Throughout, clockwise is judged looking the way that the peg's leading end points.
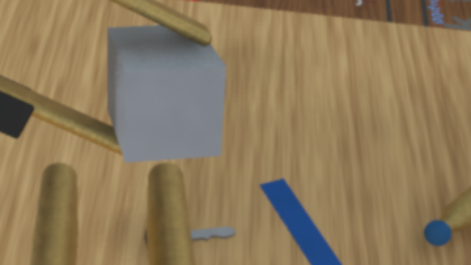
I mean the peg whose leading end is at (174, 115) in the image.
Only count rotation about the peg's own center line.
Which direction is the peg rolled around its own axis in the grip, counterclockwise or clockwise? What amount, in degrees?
Clockwise, 29°
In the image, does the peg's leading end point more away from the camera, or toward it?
Toward
